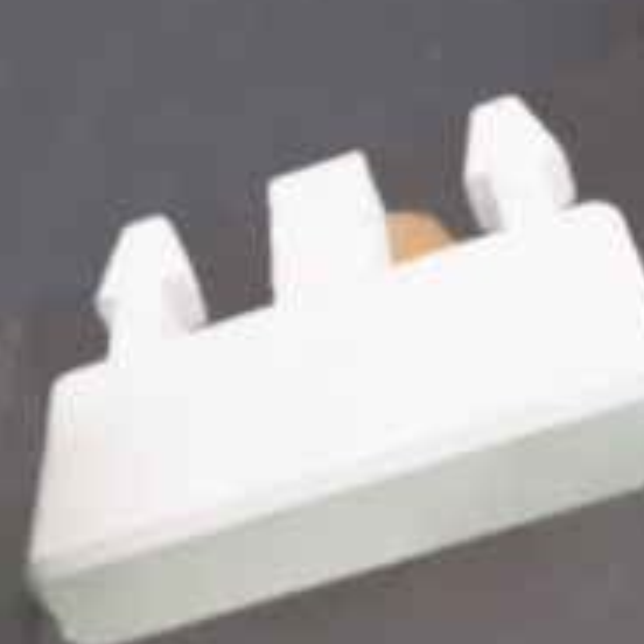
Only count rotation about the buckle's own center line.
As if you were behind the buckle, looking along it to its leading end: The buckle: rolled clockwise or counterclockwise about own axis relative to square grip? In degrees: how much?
17 deg counterclockwise
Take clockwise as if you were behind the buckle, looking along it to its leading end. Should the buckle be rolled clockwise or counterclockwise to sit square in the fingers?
clockwise
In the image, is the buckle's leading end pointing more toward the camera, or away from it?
away
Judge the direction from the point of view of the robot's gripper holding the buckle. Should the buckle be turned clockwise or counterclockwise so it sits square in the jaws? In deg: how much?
17 deg clockwise
